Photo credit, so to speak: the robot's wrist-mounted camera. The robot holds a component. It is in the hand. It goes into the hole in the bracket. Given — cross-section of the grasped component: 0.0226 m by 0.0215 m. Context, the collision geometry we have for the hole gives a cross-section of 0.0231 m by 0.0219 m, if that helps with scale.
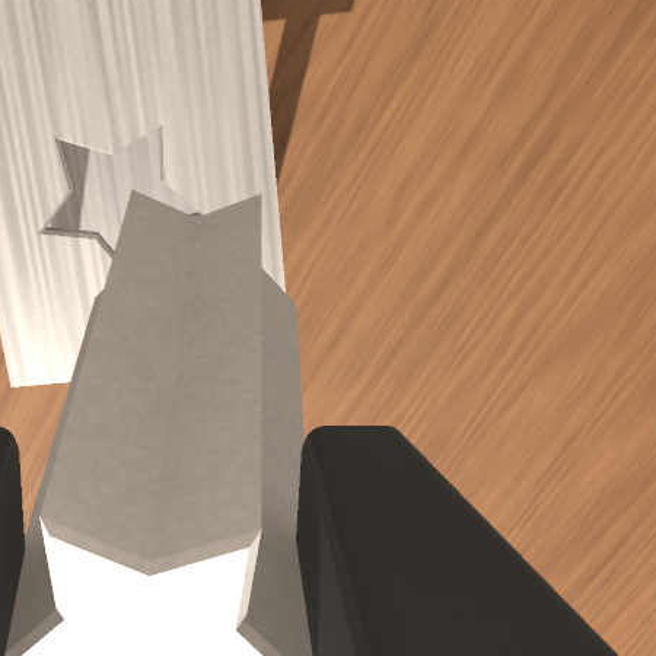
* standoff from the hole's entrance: 37 mm
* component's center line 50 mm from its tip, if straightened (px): (196, 578)
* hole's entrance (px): (118, 199)
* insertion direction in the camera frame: [0.03, -0.41, 0.91]
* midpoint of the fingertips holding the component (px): (160, 507)
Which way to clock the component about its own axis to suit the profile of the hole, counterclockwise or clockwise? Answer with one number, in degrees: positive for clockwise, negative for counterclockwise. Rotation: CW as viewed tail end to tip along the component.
-7
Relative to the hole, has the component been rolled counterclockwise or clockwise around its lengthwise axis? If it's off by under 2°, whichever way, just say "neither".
clockwise
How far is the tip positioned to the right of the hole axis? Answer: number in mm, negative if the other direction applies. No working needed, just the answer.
10
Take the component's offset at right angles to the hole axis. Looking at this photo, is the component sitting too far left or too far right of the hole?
It's sitting too far right.
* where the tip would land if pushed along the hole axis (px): (195, 155)
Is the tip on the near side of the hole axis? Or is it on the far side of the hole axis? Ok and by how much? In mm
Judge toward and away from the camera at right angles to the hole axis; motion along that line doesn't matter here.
near side, 8 mm
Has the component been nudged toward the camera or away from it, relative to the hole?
Toward it
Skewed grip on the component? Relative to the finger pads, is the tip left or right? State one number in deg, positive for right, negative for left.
5
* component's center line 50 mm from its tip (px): (157, 581)
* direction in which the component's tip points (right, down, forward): [0.08, -0.42, 0.91]
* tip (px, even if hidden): (195, 269)
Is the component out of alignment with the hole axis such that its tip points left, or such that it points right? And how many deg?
right, 3°
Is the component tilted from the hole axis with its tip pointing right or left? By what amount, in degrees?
right, 3°
